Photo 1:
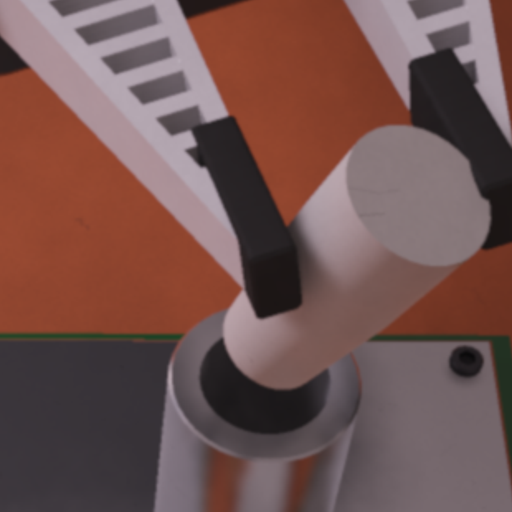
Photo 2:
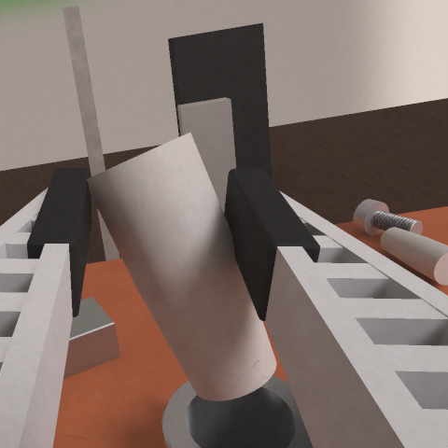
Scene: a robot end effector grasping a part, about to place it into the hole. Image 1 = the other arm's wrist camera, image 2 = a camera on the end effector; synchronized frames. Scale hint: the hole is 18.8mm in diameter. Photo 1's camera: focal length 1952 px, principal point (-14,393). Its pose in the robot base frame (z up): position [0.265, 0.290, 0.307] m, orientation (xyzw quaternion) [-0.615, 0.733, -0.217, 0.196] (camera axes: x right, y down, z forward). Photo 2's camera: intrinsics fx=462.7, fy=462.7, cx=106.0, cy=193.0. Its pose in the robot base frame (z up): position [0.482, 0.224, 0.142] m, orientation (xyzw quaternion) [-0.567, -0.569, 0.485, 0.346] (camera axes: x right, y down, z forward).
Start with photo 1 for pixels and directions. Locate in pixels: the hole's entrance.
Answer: (265,379)

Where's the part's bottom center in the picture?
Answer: (272,340)

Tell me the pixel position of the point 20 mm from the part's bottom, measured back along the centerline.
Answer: (338,274)

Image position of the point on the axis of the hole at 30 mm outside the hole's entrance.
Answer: (287,249)

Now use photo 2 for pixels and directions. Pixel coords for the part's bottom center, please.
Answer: (234,373)

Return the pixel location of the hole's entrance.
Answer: (238,418)

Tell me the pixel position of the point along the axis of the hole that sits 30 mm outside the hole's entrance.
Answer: (225,267)

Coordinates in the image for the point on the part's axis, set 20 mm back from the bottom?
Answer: (187,268)

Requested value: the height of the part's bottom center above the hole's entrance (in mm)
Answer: 10 mm

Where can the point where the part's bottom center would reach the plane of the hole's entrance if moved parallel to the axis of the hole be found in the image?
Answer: (238,418)

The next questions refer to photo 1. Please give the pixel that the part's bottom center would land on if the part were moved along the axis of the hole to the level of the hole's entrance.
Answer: (265,379)

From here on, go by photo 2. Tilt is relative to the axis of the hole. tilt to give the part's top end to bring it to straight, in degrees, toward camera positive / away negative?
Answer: +10°

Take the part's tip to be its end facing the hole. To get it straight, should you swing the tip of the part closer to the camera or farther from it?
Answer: farther

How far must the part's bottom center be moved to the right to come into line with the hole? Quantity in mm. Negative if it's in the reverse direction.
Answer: 0

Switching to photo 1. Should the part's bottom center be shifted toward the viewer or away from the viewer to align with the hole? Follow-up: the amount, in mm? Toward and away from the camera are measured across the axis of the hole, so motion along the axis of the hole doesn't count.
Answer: 0 mm
